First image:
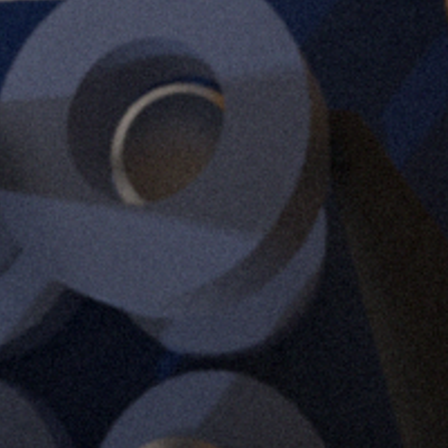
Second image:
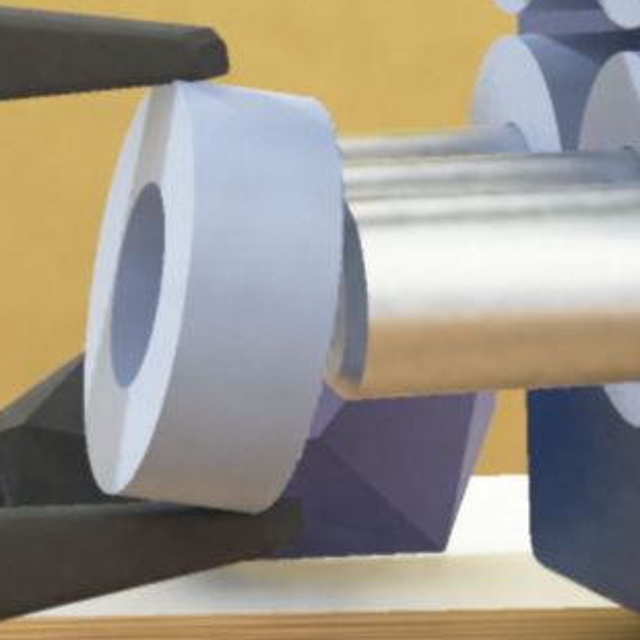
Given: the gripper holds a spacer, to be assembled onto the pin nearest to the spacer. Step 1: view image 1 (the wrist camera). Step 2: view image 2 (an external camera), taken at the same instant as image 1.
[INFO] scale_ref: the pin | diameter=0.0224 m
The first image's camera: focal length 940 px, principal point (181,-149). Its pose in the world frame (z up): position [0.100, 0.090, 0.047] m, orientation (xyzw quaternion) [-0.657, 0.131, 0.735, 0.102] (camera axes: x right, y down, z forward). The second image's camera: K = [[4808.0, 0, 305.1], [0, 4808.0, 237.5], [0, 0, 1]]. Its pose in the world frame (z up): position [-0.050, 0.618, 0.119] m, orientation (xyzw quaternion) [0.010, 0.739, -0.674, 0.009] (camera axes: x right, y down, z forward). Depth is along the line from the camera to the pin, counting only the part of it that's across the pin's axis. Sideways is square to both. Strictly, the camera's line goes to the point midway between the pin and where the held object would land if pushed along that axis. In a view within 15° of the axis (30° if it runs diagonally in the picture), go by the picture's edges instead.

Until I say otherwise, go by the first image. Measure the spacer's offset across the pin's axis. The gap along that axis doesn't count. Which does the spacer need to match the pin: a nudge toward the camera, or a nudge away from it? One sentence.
It needs a nudge away from the camera.

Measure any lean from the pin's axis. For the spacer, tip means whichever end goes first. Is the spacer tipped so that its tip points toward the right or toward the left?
Its tip points toward the right.

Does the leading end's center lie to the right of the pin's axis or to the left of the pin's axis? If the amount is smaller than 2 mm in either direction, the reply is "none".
none
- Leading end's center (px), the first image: (180,149)
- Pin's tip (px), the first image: (179,150)
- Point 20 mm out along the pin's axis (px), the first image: (162,108)
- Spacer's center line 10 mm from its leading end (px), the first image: (159,130)
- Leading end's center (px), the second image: (282,305)
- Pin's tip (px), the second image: (324,298)
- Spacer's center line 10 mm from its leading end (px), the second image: (195,293)
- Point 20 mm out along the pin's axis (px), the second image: (146,308)
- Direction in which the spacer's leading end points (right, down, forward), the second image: [0.96, 0.14, 0.25]
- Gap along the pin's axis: 4.4 mm
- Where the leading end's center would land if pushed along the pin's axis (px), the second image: (321,303)
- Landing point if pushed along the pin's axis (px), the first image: (183,157)
